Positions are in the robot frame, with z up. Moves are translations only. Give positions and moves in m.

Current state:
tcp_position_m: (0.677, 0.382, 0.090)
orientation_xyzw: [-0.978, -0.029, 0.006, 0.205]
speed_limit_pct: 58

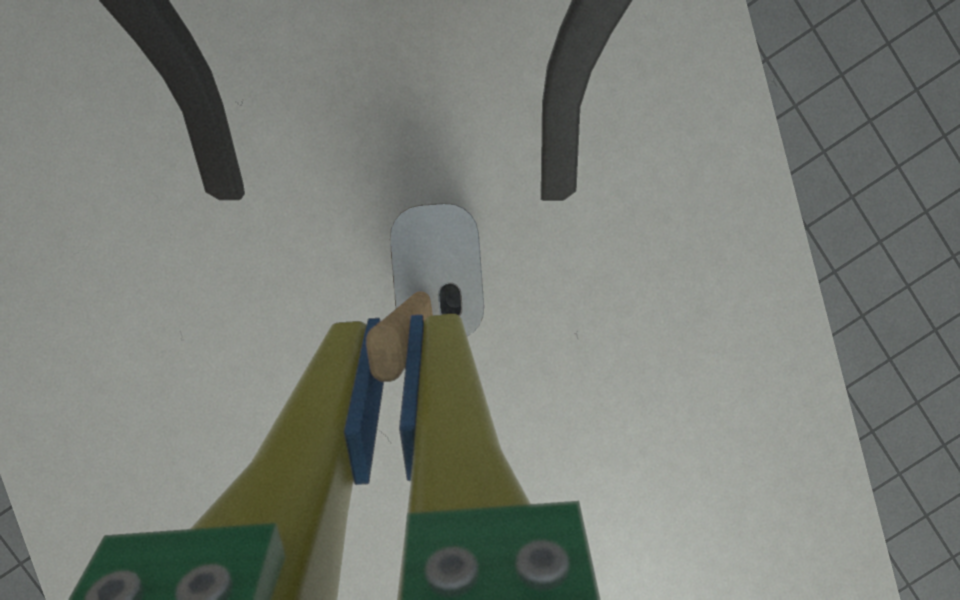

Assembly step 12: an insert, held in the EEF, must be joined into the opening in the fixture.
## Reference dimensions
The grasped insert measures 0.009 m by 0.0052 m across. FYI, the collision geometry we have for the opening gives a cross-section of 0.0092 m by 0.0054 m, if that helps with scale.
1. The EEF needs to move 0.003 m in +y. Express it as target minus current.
(0.000, 0.003, 0.000)
